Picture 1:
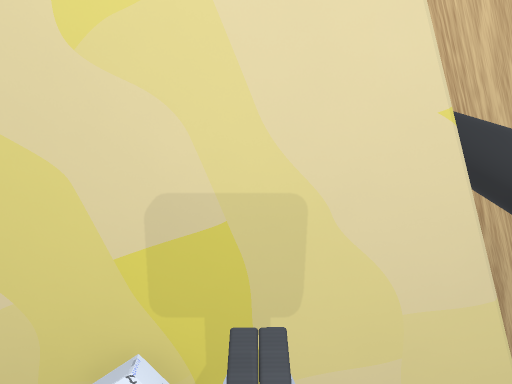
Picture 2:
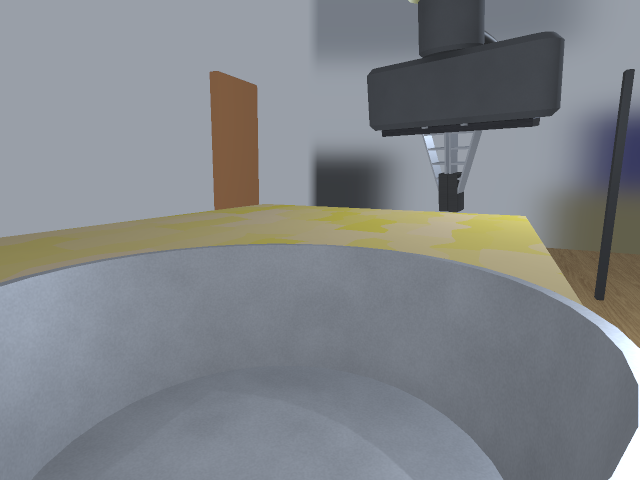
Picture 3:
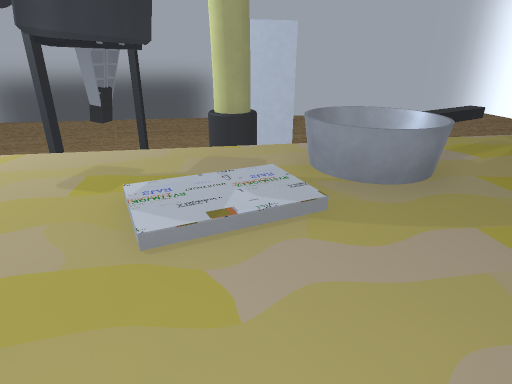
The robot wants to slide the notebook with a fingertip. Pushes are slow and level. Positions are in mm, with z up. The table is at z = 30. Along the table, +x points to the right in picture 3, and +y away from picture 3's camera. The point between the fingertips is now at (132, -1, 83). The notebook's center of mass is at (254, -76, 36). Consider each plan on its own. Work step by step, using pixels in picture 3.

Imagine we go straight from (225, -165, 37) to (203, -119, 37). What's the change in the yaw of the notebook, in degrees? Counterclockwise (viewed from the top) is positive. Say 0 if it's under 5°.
Center of mass: (222, 197)
Path: (154, 255) to (141, 219)
Looking along the push, its line passes 65 mm left of the center of mass.
Pushing on the left turns it clockwise.
Answer: -19

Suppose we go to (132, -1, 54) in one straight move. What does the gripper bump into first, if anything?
Path of the gripper's tip: (101, 120) to (106, 150)
Height above the table: 53 mm to 24 mm
Nothing is in the way.
Answer: Nothing

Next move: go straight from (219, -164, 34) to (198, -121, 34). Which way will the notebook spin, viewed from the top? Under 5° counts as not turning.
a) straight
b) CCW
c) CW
Center of mass: (222, 197)
Path: (145, 259) to (135, 224)
Looking along the push, its line passes 70 mm left of the center of mass.
Pushing on the left turns it clockwise.
Answer: c

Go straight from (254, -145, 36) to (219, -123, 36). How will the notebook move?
Center of mass: (222, 197)
Path: (211, 240) to (164, 223)
Looking along the push, its line passes 58 mm left of the center of mass.
Pushing on the left turns it clockwise.
Answer: It slides, and turns clockwise by about 20° (seen from above).

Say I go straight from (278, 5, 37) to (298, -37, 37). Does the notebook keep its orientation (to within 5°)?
Center of mass: (222, 197)
Path: (252, 166) to (273, 180)
Looking along the push, its line passes 56 mm left of the center of mass.
Pushing on the left turns it clockwise.
Answer: No
